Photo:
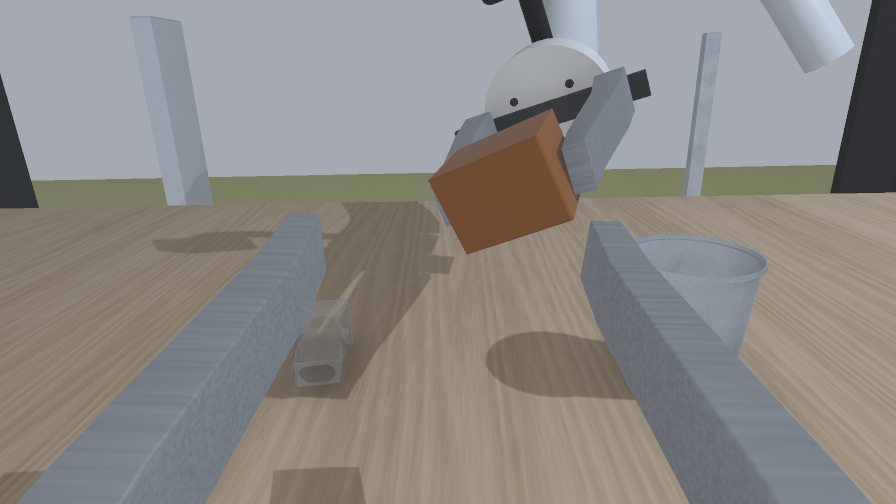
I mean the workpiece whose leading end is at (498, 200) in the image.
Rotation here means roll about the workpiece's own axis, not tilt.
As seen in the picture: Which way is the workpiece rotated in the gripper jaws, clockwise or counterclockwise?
counterclockwise
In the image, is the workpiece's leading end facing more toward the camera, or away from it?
toward
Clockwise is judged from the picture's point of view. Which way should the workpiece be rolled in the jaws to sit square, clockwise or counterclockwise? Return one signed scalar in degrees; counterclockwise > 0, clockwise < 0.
-6
